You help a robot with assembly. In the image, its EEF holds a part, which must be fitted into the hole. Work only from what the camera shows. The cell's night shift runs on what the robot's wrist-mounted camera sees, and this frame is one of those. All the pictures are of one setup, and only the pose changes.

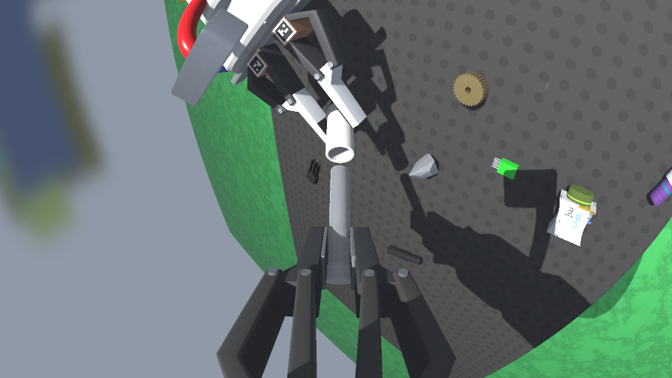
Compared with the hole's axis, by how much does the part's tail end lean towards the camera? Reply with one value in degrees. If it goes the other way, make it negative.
0
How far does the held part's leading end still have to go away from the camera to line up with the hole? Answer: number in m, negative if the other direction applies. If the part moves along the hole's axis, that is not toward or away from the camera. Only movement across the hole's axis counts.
-0.0053

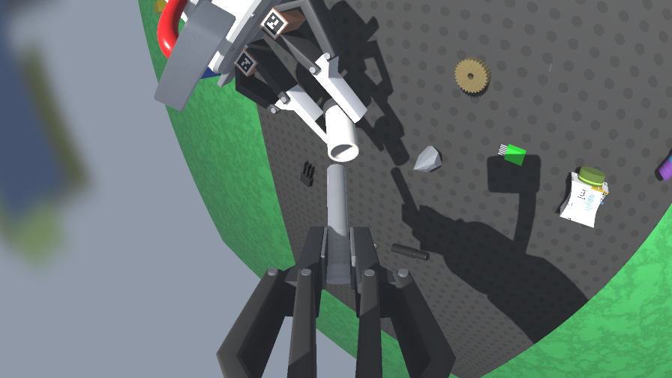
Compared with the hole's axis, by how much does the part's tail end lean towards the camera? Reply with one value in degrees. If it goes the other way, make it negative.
-2
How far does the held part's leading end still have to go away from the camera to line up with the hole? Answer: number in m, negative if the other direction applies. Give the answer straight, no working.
-0.0160

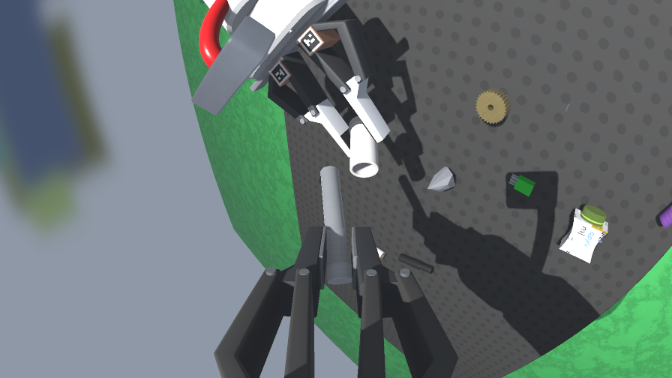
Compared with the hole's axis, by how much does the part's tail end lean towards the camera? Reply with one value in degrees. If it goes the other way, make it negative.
1
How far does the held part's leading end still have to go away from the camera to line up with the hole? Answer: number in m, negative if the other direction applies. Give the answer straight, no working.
-0.0004

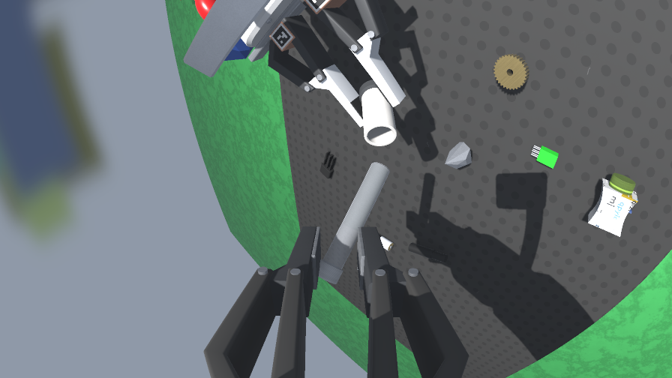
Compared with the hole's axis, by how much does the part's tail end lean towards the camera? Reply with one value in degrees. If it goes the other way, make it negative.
-14
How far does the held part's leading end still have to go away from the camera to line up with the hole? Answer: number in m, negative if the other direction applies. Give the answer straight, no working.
-0.0168

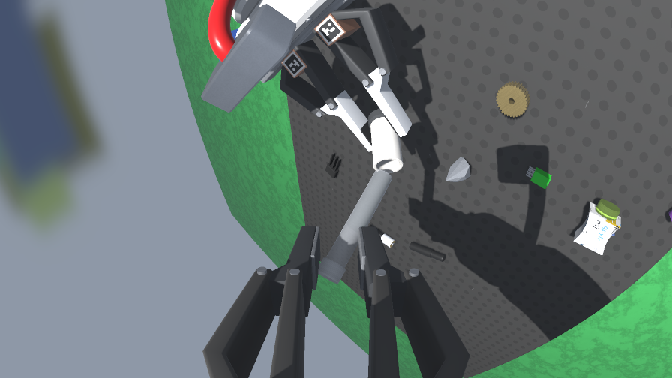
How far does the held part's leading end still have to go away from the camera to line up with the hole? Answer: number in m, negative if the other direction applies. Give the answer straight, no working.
-0.0031

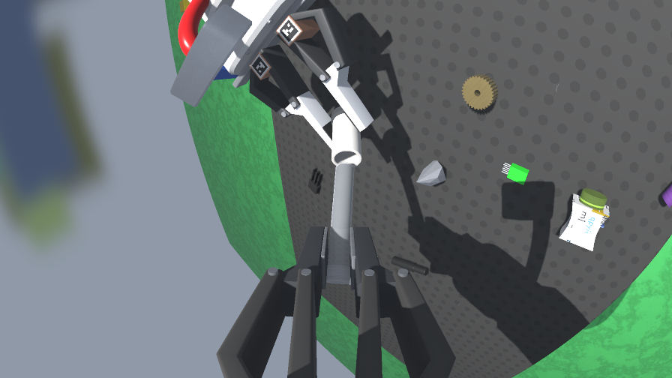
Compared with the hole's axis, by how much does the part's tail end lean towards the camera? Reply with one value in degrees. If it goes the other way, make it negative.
-8
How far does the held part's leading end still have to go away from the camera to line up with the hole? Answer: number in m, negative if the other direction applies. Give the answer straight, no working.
-0.0058

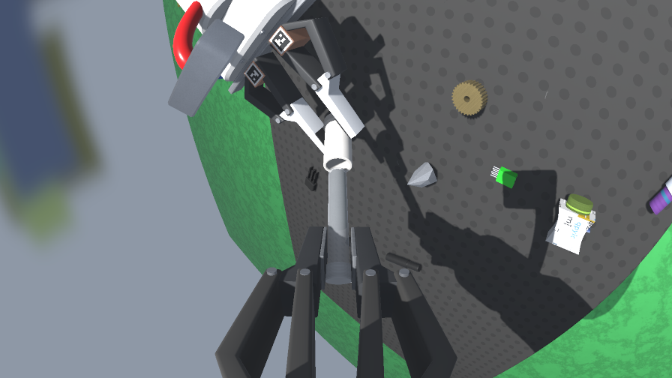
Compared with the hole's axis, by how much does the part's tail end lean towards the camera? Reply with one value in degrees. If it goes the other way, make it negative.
2
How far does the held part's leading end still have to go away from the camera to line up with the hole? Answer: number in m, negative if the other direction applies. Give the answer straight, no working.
-0.0044

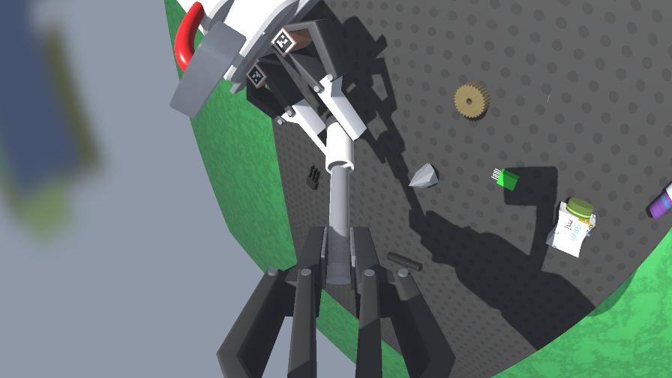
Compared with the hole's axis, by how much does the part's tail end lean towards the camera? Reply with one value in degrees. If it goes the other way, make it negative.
0
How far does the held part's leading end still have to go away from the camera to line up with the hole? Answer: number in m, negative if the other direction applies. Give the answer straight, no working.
0.0000
